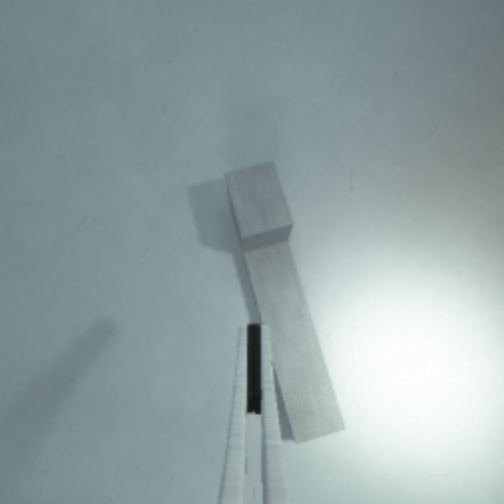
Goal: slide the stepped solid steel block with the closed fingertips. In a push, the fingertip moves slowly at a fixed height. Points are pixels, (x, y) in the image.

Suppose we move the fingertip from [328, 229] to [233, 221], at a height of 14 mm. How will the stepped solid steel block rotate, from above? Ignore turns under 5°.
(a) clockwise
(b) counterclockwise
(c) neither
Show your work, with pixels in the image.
In the image, it goes mostly left.
The center of mass is at [272, 266].
The push's line passes above the center of mass.
Pushing left, above the center of mass, turns it counterclockwise.
Answer: b
